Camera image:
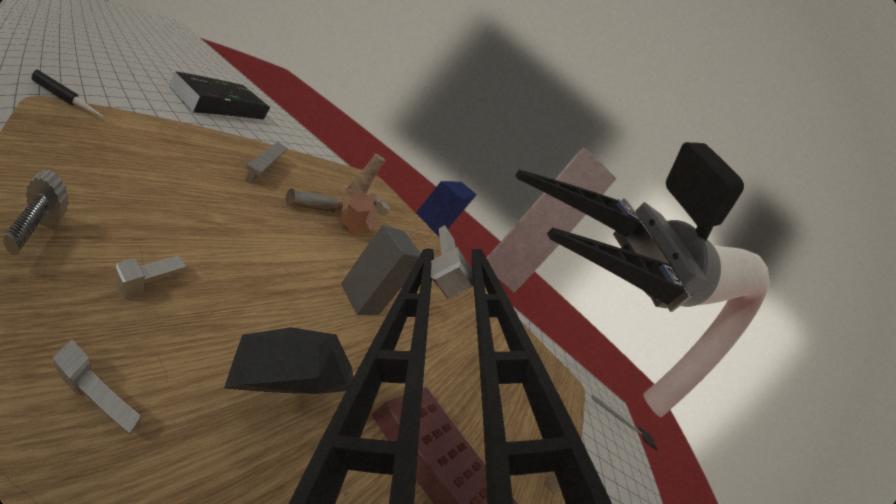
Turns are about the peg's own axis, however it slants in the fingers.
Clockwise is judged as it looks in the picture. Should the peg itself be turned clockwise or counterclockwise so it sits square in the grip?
Clockwise

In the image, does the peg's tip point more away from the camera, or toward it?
Away

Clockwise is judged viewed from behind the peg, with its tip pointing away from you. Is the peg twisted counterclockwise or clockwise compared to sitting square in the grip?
Counterclockwise

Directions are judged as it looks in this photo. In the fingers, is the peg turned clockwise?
No
